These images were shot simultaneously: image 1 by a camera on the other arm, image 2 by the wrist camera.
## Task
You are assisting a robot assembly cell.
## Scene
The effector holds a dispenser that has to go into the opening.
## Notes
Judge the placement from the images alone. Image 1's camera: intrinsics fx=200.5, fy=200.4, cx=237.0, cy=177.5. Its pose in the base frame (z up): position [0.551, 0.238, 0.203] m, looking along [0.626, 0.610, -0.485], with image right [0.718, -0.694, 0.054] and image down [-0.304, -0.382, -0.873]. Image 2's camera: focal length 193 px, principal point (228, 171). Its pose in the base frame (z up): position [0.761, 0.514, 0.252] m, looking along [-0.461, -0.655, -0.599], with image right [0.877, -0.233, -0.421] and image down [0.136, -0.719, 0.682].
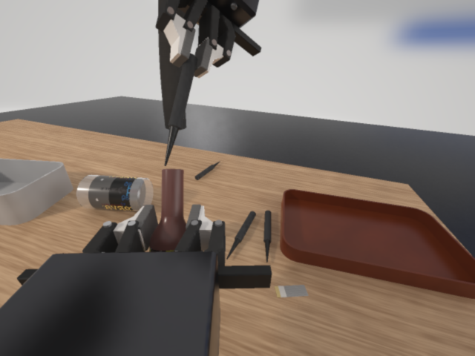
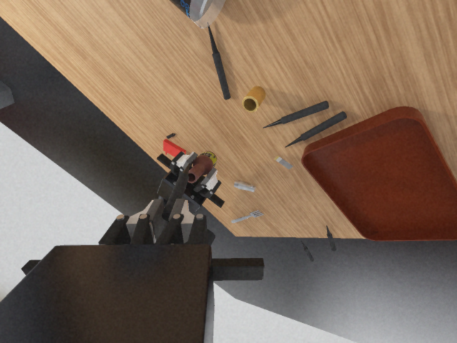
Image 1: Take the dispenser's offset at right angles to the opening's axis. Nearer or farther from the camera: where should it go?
nearer
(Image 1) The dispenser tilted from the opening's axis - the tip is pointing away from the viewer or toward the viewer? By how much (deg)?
away, 4.5°
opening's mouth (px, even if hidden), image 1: (173, 169)
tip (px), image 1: (165, 166)
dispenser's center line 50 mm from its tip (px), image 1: (179, 107)
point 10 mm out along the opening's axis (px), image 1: (173, 156)
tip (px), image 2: (189, 163)
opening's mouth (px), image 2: (190, 177)
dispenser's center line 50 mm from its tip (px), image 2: (180, 186)
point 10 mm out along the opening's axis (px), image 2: (188, 180)
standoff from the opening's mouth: 0.0044 m
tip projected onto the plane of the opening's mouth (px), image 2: (190, 162)
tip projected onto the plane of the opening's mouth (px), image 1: (165, 171)
